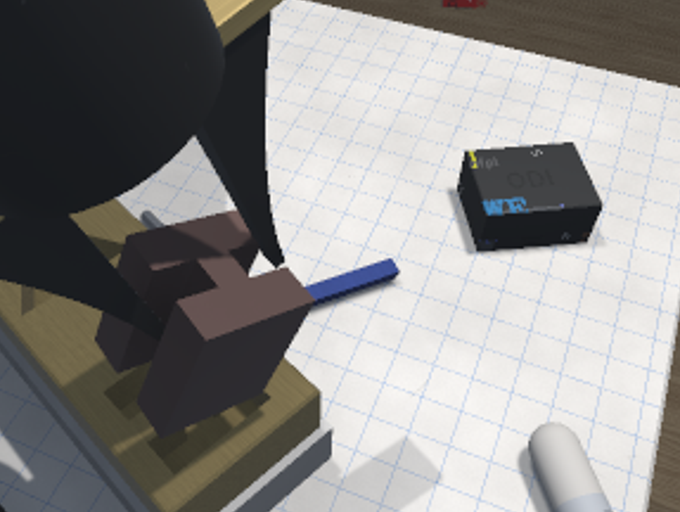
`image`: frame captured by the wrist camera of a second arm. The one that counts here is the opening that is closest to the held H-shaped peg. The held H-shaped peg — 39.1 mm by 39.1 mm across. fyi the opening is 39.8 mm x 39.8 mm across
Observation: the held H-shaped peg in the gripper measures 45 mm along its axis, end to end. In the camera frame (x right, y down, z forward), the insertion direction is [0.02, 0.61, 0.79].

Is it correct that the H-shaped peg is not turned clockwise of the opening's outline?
No

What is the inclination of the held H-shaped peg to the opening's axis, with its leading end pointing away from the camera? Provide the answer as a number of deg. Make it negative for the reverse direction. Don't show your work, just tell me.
-2

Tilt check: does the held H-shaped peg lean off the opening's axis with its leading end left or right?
Left

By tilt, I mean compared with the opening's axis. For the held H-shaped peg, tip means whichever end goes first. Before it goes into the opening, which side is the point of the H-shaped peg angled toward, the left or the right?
It's angled toward the left.

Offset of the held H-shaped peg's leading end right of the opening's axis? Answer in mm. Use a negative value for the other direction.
0

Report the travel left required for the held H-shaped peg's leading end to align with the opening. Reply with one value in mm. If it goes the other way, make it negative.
0

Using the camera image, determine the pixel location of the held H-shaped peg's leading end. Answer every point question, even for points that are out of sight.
(179, 367)

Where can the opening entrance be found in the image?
(186, 395)

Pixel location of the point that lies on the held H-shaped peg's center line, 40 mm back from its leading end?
(217, 281)

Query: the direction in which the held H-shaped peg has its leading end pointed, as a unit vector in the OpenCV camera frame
[-0.36, 0.67, 0.65]

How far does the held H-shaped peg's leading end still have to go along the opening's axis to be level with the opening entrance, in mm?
18 mm

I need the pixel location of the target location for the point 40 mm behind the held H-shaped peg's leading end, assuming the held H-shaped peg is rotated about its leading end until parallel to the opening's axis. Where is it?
(160, 290)

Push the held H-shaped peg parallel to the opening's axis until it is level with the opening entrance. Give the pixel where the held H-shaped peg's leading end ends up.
(186, 394)
